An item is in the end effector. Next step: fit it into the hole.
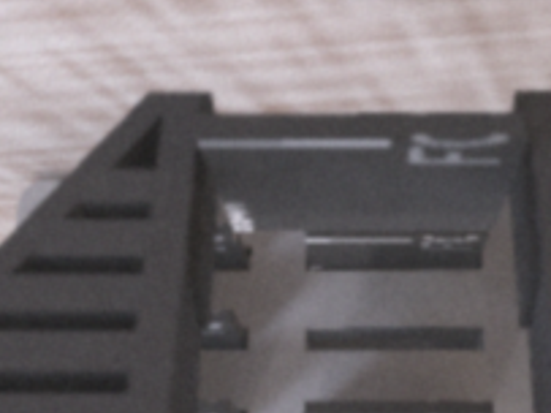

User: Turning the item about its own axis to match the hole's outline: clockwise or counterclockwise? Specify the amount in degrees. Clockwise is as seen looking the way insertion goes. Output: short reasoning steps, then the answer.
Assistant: Across its leading end, its midline runs from [236, 220] to [493, 220]
Matched to the hole, that would run from [236, 220] to [493, 220]
So it's rolled about 0°
=> 0°

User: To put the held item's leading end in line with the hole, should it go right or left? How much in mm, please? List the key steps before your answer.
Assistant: Leading end at [364, 220], hole at [394, 338]
Gap along the axis ≈ 73.4 mm
Pushed straight in, it lands at [365, 332]
Its miss has a component of 29.2 px left
Scale that way ≈ 7.09 px/mm
Offset = 29.2 / 7.09 = 4.1 mm
=> right, 4.1 mm

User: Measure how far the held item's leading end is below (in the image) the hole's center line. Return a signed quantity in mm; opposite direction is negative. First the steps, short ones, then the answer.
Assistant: Leading end at [364, 220], hole at [394, 338]
Gap along the axis ≈ 73.4 mm
Pushed straight in, it lands at [365, 332]
Its miss has a component of 6.5 px up in the image
Scale that way ≈ 7.23 px/mm
Offset = 6.5 / 7.23 = 0.9 mm
=> -0.9

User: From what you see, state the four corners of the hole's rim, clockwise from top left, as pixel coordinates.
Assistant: [306, 327], [483, 327], [484, 350], [305, 350]

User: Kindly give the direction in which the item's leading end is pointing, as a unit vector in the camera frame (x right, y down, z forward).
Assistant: [0.03, 0.36, 0.93]

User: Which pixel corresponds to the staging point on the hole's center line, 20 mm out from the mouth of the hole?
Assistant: [397, 317]

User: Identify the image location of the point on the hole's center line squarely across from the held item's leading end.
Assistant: [409, 229]

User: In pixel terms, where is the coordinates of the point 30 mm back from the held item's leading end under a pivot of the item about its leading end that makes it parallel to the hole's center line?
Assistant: [364, 132]
